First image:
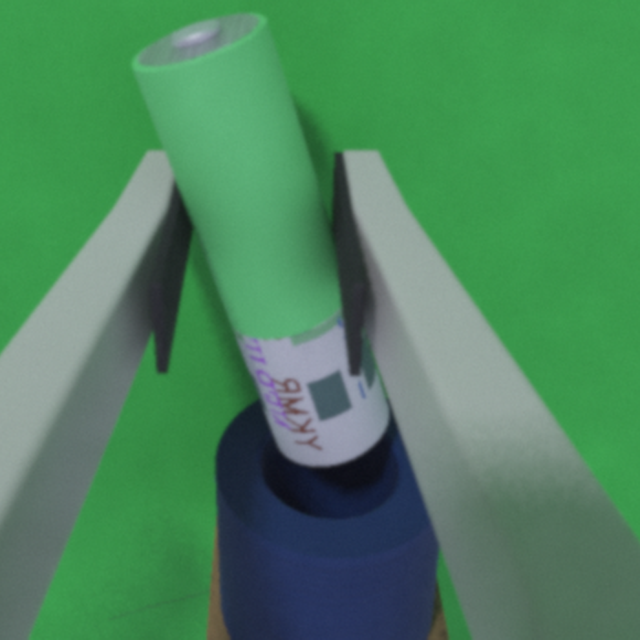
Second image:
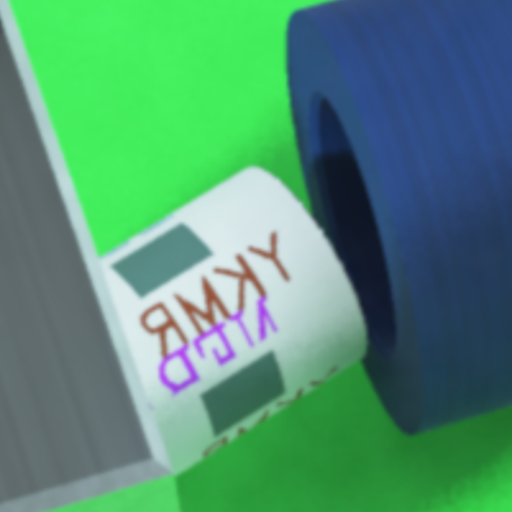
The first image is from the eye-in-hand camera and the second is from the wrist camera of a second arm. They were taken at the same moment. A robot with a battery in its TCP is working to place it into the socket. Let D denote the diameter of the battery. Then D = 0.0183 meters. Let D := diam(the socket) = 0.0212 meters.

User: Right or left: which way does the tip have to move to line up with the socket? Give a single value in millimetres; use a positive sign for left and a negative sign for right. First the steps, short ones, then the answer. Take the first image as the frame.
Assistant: Tip at (331, 423), socket at (329, 460)
Gap along the axis ≈ 3.8 mm
Pushed straight in, it lands at (331, 441)
Its miss has a component of 1.2 px right
Scale that way ≈ 6.44 px/mm
Offset = 1.2 / 6.44 = 0.2 mm
=> 0.2
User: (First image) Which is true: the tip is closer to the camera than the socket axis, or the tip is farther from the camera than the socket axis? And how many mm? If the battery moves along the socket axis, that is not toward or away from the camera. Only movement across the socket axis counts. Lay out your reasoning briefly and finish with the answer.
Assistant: The first image: tip at (331, 423), socket at (329, 460)
The second image: tip at (307, 262), socket at (351, 227)
Let g be the gap along the axis, d the offset away from the first image's camera, and s the offset to the right in the first image
s ≈ 0.2 mm
In the first image it looks 5.6 mm out along the axis: 0.71 g + 0.7 d = 5.6
In the second image it looks 4.4 mm out along the axis: 0.98 g + 0.16 d + 0.08 s = 4.4
Solving: g = 3.8 mm, d = 4.1 mm
=> 4.1 mm farther
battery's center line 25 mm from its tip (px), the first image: (286, 293)
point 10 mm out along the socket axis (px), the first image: (331, 410)
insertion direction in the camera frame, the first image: [0.02, 0.91, 0.42]
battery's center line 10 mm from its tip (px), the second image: (209, 323)
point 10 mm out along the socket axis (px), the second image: (236, 261)
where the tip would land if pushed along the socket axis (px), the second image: (350, 250)
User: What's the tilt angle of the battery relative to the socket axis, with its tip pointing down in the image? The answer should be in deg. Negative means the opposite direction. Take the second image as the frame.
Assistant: -15
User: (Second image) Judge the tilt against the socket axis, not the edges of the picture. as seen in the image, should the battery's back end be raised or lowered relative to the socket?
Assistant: it should be raised.
